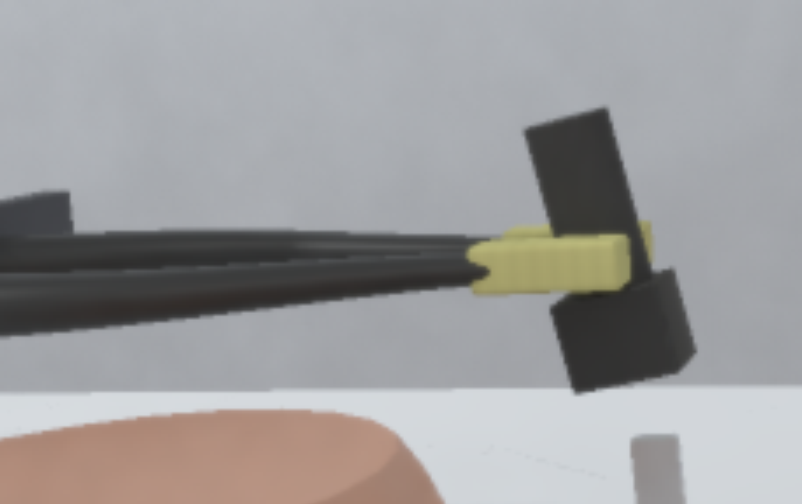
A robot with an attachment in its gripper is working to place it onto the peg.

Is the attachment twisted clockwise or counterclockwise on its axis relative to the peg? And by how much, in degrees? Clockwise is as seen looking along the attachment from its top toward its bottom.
clockwise, 3 degrees

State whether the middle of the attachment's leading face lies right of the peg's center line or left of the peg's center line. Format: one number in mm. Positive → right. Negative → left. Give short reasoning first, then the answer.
Bottom at (636, 374), peg at (654, 435)
Gap along the axis ≈ 8.5 mm
Pushed straight on, it lands at (642, 430)
Its miss has a component of 11.5 px left
Scale that way ≈ 6.82 px/mm
Offset = 11.5 / 6.82 = 1.7 mm
So: -1.7

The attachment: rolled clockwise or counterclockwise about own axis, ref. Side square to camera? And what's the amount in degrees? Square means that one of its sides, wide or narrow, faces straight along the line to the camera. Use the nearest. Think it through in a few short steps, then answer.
Across its bottom, its midline runs from (583, 385) to (689, 362)
Square to the camera, that would run from (581, 389) to (690, 358)
So it's rolled about 18° clockwise
So: clockwise, 18 degrees
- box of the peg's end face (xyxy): [633, 432, 674, 437]
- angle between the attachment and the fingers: 79 degrees
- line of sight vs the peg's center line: 77 degrees
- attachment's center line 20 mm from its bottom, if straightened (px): (622, 240)
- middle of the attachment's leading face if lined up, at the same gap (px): (648, 378)
